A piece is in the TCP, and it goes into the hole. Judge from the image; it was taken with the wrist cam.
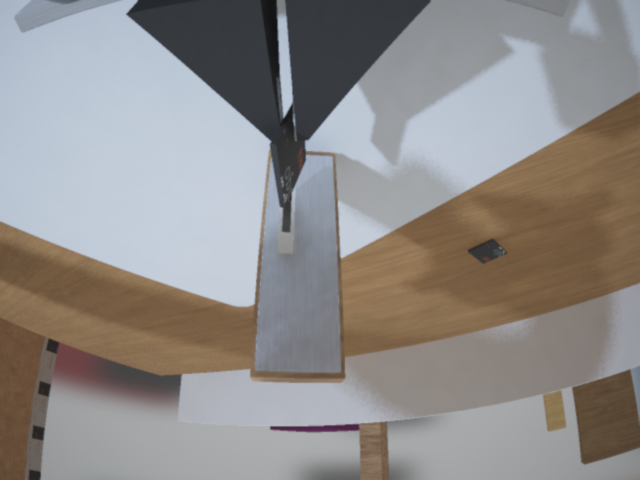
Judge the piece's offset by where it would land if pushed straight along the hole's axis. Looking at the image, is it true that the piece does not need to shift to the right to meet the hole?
Yes
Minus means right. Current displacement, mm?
-2.2 mm
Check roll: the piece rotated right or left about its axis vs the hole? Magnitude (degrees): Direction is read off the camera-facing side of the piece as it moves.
left, 17°
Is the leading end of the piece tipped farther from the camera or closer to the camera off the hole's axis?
farther
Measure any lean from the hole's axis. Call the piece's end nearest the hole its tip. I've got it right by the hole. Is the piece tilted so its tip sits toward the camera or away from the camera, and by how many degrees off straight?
Tip away from the camera, 3°
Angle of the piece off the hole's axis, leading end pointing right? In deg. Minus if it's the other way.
5
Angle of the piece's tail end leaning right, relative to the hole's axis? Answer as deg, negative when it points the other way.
-5
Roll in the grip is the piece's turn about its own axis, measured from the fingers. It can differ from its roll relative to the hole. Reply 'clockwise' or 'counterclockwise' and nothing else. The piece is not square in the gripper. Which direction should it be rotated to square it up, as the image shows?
counterclockwise
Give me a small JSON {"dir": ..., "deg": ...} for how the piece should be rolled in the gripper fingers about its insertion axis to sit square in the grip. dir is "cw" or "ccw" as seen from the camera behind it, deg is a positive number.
{"dir": "ccw", "deg": 17}
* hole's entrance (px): [287, 205]
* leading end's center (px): [293, 182]
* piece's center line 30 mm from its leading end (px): [287, 122]
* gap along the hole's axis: 14.3 mm
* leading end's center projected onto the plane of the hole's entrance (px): [292, 206]
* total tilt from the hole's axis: 6°
